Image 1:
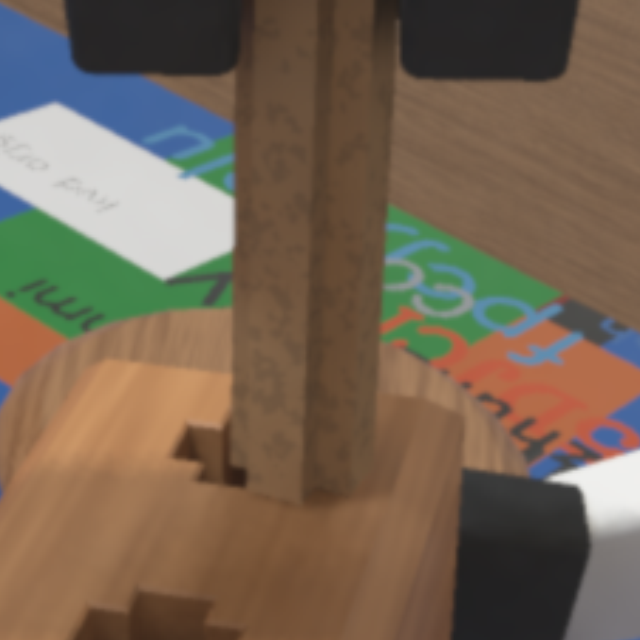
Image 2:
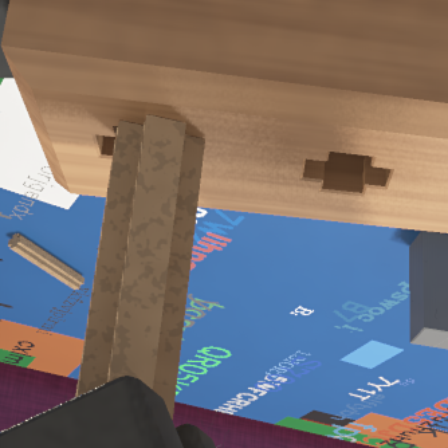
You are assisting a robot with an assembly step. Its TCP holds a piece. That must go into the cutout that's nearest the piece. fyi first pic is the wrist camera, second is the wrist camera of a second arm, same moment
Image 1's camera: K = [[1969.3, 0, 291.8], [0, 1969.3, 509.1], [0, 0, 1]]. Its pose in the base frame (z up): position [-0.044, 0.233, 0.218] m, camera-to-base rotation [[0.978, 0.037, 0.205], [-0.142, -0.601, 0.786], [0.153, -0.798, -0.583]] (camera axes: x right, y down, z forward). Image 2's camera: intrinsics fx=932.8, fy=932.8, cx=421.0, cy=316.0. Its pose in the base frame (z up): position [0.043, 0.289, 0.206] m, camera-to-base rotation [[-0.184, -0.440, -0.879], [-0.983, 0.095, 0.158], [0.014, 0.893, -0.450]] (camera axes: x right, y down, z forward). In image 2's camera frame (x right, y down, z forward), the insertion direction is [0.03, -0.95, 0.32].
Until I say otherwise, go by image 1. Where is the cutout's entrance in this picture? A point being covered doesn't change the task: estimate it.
(247, 447)

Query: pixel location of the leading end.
(301, 468)

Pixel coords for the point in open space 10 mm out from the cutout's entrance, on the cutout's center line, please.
(246, 296)

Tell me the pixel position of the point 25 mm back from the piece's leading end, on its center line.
(315, 54)

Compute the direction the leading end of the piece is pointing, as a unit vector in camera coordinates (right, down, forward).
[-0.03, 0.83, 0.55]

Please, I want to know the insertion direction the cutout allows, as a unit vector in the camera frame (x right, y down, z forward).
[-0.01, 0.84, 0.55]

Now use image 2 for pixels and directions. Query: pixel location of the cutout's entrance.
(143, 151)

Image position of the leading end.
(160, 136)

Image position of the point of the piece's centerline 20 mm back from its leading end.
(132, 347)

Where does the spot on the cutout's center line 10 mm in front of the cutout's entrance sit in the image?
(129, 250)

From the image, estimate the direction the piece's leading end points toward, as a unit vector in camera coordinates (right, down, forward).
[0.03, -0.94, 0.33]

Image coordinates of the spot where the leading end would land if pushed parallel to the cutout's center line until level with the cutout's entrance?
(160, 134)

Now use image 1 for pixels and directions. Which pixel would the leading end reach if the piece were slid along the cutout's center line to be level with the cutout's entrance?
(301, 471)

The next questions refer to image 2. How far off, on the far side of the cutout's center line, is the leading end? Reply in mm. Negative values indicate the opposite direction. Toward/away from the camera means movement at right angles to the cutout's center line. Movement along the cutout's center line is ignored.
-3.9

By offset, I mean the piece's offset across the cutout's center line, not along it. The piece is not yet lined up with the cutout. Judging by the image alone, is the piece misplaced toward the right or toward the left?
Toward the right

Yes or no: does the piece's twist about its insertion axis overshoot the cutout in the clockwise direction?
Yes
